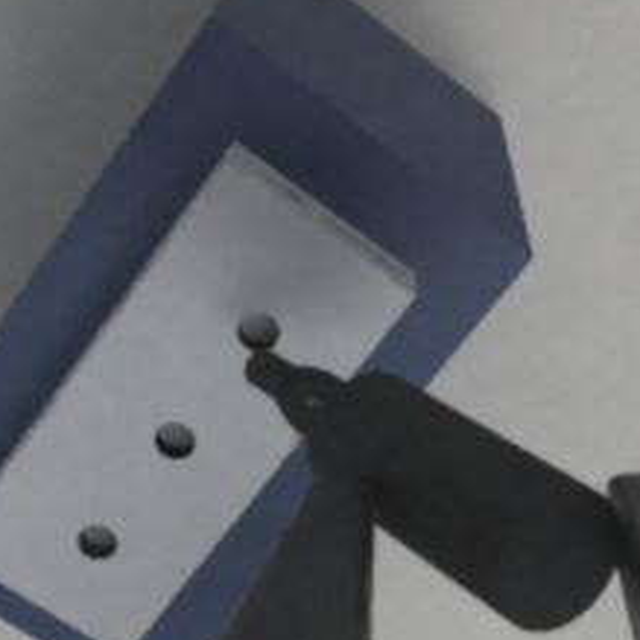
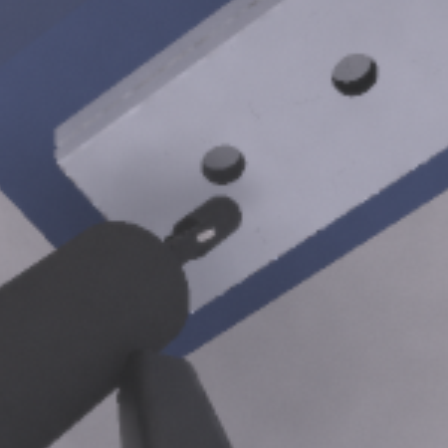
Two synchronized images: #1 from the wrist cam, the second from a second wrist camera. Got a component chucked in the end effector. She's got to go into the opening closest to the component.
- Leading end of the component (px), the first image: (261, 367)
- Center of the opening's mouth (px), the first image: (258, 332)
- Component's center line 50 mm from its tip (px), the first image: (537, 546)
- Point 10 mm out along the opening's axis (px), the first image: (250, 364)
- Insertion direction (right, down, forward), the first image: [0.00, -0.45, 0.89]
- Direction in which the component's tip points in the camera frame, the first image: [-0.54, -0.38, 0.75]
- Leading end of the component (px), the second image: (223, 214)
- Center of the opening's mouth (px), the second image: (223, 165)
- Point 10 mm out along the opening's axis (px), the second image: (233, 210)
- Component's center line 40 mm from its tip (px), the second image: (25, 363)
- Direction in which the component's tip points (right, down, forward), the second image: [0.50, -0.39, 0.77]
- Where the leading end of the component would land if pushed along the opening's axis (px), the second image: (212, 163)
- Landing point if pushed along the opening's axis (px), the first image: (269, 331)

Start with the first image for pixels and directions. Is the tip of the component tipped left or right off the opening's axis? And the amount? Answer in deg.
Left, 31°

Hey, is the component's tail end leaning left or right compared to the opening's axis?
Right

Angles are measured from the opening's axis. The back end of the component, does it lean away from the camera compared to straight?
No

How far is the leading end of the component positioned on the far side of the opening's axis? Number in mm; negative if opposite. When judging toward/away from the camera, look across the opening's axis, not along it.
0

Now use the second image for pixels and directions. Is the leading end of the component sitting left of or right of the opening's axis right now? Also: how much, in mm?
Left, 1 mm

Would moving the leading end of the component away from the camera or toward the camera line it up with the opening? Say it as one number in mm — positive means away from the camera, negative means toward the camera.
1
